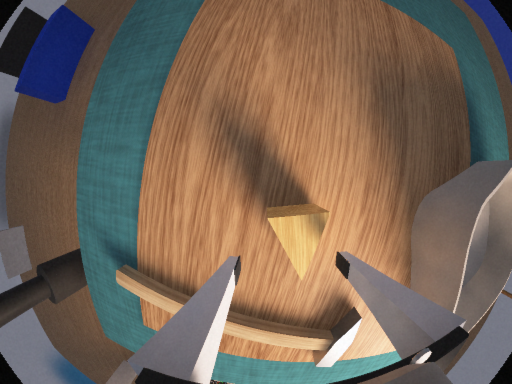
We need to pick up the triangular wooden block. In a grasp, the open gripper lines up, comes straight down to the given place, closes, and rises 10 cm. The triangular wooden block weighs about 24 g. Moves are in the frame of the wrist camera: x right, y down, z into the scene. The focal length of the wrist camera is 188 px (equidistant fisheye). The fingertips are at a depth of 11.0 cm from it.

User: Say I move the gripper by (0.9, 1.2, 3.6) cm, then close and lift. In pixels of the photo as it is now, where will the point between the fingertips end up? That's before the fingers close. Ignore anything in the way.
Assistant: (291, 259)

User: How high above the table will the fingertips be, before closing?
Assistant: 1.2 cm

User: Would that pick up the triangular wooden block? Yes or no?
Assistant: Yes

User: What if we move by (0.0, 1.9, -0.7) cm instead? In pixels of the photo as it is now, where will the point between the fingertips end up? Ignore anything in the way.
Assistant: (290, 293)

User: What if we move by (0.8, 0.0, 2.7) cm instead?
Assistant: (293, 249)

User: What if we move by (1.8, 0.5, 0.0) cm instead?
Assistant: (316, 267)

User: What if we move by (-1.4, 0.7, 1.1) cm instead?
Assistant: (266, 266)
